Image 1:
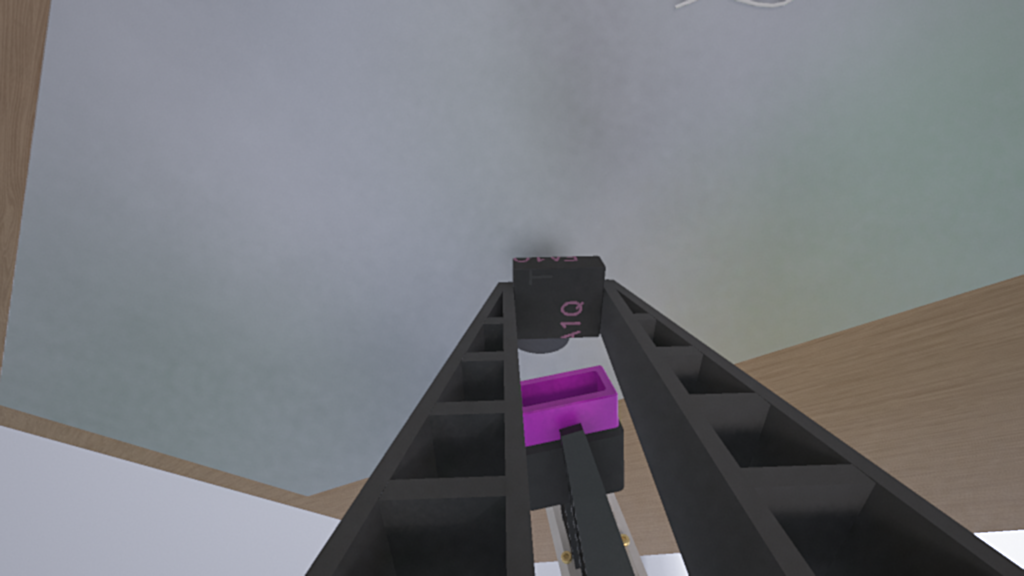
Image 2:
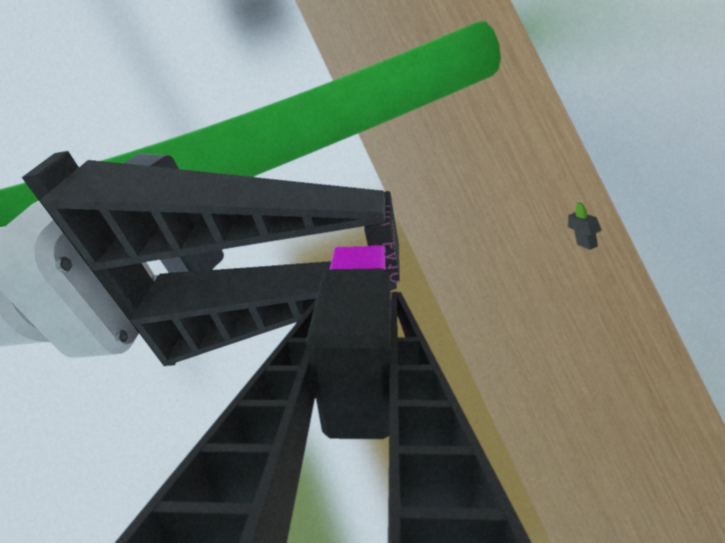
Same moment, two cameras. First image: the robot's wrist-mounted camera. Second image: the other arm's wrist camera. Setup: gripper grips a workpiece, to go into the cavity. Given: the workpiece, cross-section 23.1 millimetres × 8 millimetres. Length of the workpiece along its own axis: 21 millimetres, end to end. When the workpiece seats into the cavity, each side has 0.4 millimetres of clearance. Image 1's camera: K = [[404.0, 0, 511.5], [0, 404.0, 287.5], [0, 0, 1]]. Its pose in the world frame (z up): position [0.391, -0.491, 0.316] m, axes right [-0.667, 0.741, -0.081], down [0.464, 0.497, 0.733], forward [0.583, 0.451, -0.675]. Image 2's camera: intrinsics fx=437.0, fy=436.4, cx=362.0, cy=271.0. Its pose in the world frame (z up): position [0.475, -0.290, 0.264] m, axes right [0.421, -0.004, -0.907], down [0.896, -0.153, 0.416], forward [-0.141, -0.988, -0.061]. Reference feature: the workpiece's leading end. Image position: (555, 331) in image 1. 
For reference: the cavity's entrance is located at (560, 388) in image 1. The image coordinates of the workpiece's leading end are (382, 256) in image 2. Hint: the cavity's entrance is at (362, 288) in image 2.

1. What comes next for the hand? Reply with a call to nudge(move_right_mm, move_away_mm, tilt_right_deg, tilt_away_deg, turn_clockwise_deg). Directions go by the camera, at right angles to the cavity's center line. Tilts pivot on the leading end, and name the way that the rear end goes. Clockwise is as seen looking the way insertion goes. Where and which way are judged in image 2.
nudge(-5.5, 1.8, 1, 7, -7)
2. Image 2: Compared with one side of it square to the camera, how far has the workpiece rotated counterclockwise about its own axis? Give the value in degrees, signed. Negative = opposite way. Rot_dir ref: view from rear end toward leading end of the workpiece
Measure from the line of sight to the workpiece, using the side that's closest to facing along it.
-10
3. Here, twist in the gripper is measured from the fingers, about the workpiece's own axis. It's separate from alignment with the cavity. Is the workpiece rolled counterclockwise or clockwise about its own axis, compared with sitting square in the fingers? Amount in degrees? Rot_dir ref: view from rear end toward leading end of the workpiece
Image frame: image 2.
0 deg
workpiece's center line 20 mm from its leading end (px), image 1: (557, 264)
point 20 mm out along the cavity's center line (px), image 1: (554, 328)
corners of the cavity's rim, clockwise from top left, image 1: (516, 386), (596, 370), (607, 390), (521, 407)
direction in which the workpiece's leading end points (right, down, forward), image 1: [0.02, 0.90, 0.44]
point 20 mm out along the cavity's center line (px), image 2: (365, 253)
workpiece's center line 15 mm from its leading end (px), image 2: (383, 229)
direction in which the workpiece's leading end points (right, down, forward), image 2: [-0.05, 0.64, -0.76]
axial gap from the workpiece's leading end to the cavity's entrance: 15.5 mm
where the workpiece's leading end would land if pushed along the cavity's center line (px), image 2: (381, 285)
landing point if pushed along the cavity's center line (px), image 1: (559, 374)
